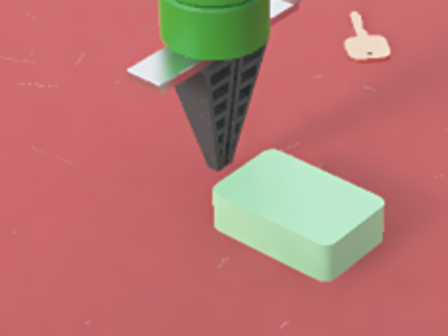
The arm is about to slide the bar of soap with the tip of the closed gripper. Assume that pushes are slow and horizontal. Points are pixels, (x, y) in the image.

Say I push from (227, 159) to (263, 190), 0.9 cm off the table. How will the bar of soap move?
It slides along with almost no turn.
